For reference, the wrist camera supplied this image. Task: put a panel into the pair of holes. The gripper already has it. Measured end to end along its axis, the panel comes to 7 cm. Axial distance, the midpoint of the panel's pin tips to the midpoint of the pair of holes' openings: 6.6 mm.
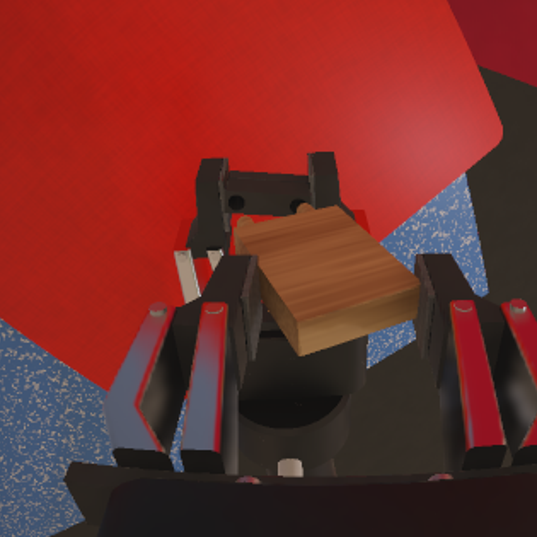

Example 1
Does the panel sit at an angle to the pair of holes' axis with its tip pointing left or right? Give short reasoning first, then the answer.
Tip at (274, 216)
50 mm back along its center line: (332, 284)
If it were straight, that would be at (273, 286)
The difference has a component of 59.8 px right
At about 3.26 px/mm, that's 59.8 / 3.26 = 18.3 mm
Its back end leans asin(18.3 / 50) = 21° that way, so its tip points left
Final answer: Left
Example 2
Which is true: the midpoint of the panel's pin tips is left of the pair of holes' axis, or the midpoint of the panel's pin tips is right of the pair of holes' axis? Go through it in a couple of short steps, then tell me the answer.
Tip at (274, 216), pair of holes at (267, 204)
Gap along the axis ≈ 6.6 mm
Pushed straight in, it lands at (274, 208)
Its miss has a component of 6.9 px right
Scale that way ≈ 2.53 px/mm
Offset = 6.9 / 2.53 = 2.7 mm
Final answer: Right
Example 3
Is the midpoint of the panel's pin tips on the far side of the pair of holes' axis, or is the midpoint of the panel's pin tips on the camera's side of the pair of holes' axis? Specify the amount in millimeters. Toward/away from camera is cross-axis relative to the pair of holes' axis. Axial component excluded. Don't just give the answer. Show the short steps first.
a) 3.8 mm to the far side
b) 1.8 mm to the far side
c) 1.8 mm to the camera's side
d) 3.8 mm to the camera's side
Tip at (274, 216), pair of holes at (267, 204)
Gap along the axis ≈ 6.6 mm
Pushed straight in, it lands at (274, 208)
Its miss has a component of 4.1 px away from the camera
Scale that way ≈ 2.31 px/mm
Offset = 4.1 / 2.31 = 1.8 mm
Final answer: b
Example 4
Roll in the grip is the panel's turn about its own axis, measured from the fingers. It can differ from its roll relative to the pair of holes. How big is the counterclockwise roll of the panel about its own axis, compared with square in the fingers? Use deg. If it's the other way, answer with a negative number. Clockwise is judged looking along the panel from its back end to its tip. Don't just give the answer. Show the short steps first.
Across its tip, its midline runs from (236, 224) to (310, 208)
Square in the fingers, that would run from (236, 225) to (310, 207)
So it's rolled about 1° clockwise
Final answer: -1
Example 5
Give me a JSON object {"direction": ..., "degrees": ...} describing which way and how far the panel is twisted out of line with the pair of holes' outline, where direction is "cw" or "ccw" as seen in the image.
{"direction": "ccw", "degrees": 7}
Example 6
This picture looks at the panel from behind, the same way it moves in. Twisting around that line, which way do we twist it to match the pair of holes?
Clockwise.
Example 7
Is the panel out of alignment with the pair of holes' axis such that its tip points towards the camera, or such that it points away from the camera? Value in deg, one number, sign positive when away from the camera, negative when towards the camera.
-1
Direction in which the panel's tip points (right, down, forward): [-0.45, -0.47, 0.76]
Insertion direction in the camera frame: [-0.09, -0.49, 0.87]
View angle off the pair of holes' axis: 24°
